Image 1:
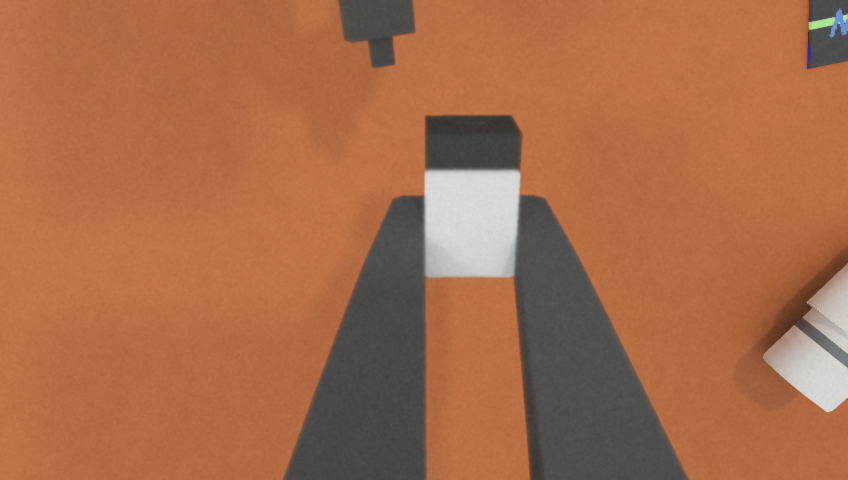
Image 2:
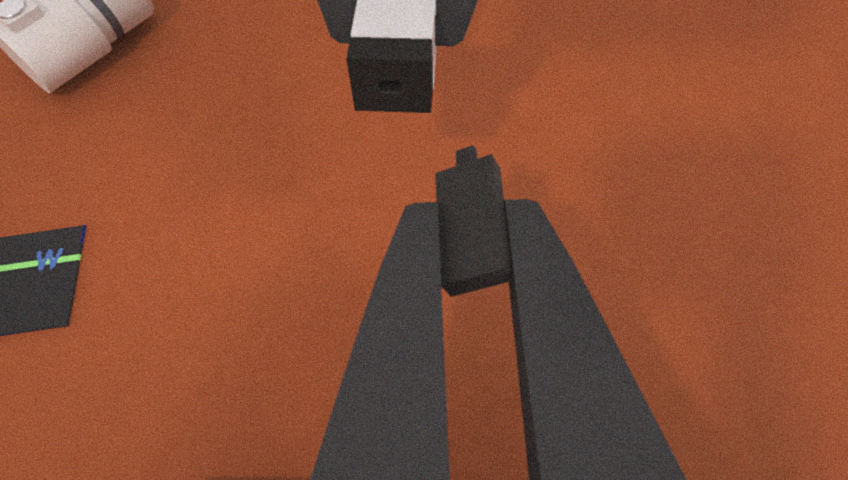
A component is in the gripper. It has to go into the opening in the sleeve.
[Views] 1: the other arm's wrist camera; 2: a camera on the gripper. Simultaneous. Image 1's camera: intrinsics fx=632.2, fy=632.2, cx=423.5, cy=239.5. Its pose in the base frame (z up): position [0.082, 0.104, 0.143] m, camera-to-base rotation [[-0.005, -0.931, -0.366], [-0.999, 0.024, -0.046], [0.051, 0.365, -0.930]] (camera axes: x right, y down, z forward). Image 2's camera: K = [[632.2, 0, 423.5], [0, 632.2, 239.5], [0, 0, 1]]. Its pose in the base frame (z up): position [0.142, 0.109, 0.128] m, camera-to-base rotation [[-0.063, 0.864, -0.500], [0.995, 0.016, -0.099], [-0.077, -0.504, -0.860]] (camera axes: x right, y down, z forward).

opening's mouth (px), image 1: [470, 124]
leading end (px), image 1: [383, 65]
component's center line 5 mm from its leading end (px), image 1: [379, 33]
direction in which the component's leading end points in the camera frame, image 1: [0.09, 0.90, 0.43]
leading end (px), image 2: [466, 151]
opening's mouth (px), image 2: [390, 87]
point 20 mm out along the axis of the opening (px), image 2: [378, 175]
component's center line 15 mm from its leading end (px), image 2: [471, 218]
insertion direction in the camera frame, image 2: [0.07, -0.84, 0.54]
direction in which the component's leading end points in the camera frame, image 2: [-0.02, -0.82, 0.57]
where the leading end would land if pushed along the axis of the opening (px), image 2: [467, 119]
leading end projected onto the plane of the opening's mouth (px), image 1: [384, 113]

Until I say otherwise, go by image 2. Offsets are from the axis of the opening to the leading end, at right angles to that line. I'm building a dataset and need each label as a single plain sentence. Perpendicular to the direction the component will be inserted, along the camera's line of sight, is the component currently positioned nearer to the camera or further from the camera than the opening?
It is positioned further from the camera.

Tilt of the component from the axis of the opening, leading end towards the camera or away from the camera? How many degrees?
2° away

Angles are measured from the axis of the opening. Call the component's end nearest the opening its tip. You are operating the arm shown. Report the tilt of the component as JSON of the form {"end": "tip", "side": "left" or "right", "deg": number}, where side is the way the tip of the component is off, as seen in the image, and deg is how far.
{"end": "tip", "side": "left", "deg": 5}

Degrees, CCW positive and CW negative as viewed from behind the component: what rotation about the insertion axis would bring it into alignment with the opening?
-25°

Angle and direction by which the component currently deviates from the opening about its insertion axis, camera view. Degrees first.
25° counterclockwise

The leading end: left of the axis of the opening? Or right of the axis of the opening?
right

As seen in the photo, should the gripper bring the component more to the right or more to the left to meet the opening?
It should bring it more to the left.

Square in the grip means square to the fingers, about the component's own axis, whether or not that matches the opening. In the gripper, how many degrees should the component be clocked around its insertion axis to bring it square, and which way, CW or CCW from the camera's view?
25° CW

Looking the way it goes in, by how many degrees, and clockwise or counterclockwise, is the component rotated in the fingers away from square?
It's rotated 25° counterclockwise away from square.

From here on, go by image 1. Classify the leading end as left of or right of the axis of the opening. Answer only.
left

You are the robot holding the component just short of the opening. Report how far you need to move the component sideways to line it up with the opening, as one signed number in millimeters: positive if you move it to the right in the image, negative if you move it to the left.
+14 mm
